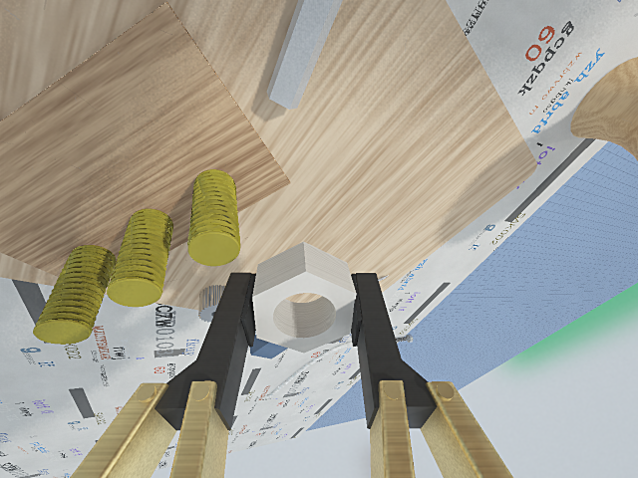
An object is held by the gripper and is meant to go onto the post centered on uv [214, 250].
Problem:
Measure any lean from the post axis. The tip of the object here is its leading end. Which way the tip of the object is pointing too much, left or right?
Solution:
It points too much to the right.
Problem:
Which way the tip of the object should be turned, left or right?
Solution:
It should be turned to the left.
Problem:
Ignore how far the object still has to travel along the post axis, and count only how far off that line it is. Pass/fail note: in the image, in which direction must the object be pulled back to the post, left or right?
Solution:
Left
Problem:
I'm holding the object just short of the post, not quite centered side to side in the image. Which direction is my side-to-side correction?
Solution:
Leftward.
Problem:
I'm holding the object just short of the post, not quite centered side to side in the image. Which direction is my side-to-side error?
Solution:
Rightward.
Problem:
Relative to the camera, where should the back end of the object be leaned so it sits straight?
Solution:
Away from the camera
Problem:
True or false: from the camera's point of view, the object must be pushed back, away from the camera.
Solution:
False
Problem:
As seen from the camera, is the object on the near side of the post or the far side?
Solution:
far
